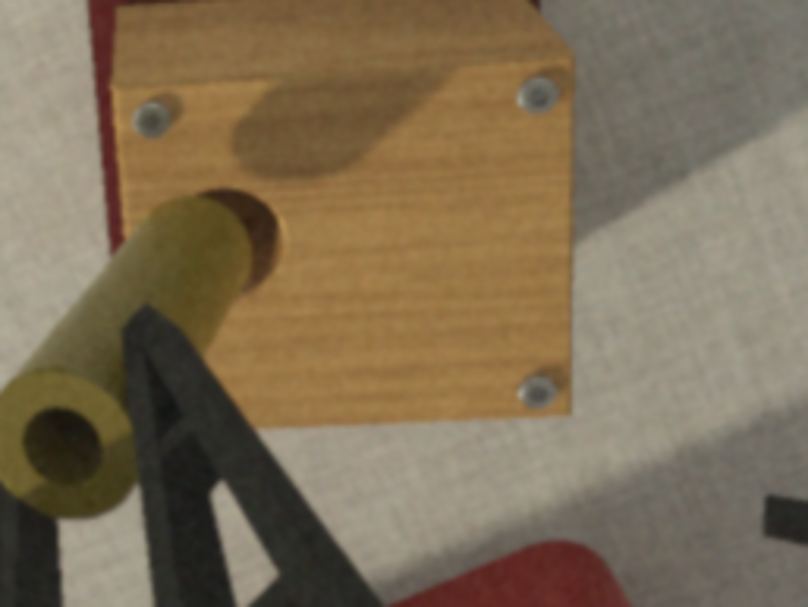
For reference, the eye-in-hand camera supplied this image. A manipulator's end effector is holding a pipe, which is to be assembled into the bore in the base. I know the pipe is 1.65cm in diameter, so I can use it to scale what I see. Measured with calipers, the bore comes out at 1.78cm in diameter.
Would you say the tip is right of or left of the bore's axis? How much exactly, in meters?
Left, 0.0046 m

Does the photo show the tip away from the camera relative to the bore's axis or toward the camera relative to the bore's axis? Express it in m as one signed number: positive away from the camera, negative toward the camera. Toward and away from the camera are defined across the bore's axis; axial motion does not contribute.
-0.0048

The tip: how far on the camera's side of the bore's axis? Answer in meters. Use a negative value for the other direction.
0.0048

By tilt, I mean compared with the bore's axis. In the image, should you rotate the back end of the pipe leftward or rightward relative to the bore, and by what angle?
Rightward, 13°

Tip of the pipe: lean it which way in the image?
Left

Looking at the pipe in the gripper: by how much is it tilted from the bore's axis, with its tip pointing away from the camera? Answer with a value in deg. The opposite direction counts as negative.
9

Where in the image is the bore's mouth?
(224, 243)

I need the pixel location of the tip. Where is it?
(193, 251)

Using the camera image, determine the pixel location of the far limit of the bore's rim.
(229, 297)

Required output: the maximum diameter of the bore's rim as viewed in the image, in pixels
119 px

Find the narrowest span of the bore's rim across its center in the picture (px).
108 px

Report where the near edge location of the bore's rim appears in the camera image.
(219, 189)

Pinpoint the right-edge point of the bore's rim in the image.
(284, 239)

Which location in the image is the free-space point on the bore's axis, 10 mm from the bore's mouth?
(227, 273)

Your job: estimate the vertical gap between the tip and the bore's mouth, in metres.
0.0122 m

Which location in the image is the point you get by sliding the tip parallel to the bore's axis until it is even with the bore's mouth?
(191, 216)

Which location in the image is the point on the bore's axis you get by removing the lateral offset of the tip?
(228, 280)

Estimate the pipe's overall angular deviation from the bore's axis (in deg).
15°
